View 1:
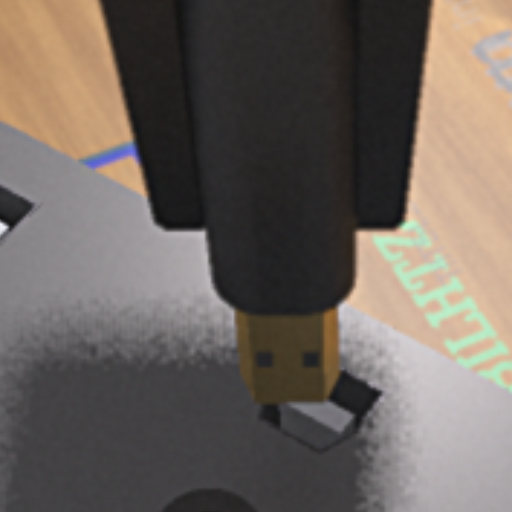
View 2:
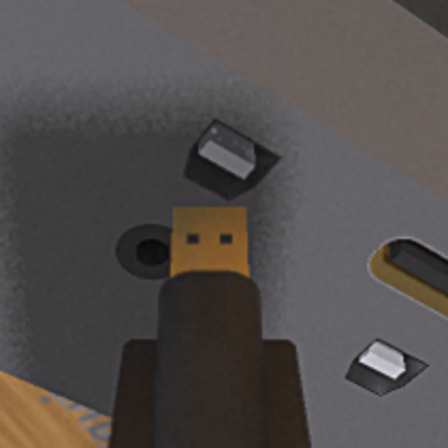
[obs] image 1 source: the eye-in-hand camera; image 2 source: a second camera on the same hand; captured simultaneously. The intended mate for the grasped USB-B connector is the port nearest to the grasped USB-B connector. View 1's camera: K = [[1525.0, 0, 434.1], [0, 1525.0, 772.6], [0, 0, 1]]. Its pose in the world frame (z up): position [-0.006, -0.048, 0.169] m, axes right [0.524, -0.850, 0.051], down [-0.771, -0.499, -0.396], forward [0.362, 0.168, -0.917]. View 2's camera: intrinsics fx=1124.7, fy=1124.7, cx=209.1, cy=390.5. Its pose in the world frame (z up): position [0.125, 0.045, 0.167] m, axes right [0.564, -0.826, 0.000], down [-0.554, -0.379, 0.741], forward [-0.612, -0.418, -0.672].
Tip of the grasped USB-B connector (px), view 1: (289, 367)
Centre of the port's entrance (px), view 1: (316, 401)
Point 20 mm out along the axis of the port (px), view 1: (311, 236)
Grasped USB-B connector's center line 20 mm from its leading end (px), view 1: (279, 182)
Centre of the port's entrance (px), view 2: (227, 164)
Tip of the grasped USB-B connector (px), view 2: (209, 231)
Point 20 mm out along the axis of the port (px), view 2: (229, 281)
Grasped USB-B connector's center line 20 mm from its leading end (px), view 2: (209, 359)
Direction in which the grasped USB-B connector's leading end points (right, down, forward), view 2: [0.00, -0.74, 0.67]
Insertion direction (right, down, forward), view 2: [0.00, -0.74, 0.67]
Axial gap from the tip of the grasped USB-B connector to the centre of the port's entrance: 8.4 mm
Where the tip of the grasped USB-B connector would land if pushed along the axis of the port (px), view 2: (209, 184)
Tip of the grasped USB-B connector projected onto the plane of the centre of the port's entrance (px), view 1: (293, 430)
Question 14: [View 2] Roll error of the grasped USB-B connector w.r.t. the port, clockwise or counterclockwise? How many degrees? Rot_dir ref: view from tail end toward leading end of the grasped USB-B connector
34.4° counterclockwise
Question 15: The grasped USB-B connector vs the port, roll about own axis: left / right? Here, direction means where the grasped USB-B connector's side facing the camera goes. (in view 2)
Left
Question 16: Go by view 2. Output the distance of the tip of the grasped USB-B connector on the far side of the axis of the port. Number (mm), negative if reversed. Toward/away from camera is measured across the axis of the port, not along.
3.0
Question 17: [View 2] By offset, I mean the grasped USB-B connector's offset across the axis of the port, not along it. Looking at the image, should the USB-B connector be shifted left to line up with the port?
No
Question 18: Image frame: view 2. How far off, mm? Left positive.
2.1 mm
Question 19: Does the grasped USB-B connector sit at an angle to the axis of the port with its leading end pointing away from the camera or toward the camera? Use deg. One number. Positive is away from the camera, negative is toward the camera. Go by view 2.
0.0
